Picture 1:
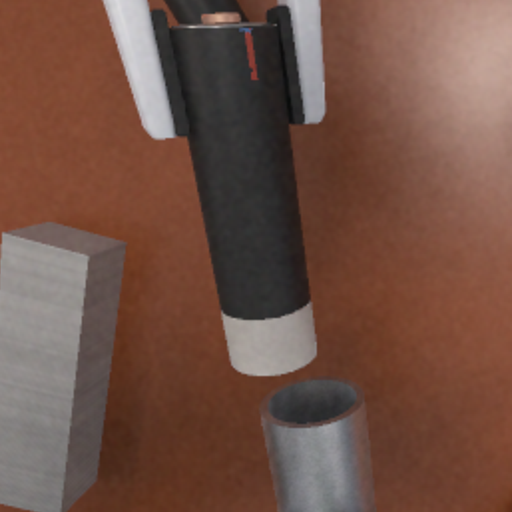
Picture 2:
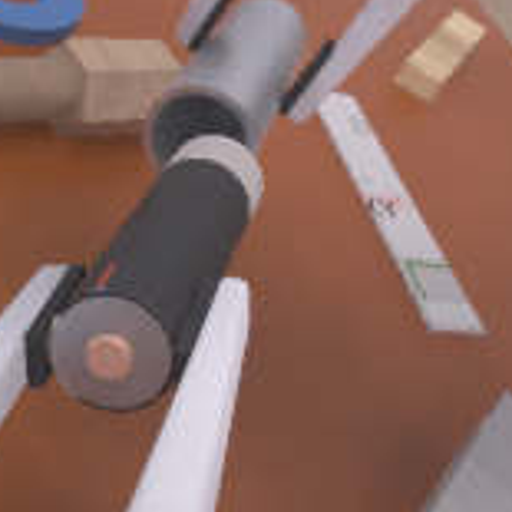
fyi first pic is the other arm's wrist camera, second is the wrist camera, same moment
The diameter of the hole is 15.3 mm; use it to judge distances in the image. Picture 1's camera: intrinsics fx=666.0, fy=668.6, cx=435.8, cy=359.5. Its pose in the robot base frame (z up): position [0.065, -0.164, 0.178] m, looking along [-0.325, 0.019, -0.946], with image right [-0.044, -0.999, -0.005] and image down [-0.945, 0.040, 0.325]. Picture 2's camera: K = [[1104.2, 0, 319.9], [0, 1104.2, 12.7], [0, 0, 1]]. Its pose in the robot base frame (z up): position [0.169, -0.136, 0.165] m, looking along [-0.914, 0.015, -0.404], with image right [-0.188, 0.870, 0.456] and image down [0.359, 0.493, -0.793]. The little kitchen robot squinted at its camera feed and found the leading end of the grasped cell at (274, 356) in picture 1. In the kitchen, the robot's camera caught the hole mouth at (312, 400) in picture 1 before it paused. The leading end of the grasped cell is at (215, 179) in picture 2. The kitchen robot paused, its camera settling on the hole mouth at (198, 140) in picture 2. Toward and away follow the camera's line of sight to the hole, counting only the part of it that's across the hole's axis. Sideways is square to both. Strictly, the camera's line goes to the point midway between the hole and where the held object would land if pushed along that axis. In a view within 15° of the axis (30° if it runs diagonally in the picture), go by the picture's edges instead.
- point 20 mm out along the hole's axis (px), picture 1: (296, 291)
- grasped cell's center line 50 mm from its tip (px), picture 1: (222, 24)
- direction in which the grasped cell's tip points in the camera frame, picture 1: [0.03, 0.88, 0.47]
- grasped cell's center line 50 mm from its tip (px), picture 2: (111, 353)
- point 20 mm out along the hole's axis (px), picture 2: (164, 193)
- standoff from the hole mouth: 8.6 mm
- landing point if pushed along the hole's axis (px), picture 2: (228, 157)
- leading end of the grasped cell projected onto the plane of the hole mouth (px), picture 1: (282, 401)

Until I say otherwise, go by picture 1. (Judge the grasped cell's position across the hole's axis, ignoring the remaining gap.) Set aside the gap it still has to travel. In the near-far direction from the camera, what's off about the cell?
It's too far from the camera.

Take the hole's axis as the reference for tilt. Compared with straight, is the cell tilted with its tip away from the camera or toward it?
It's tilted with its tip away from the camera.
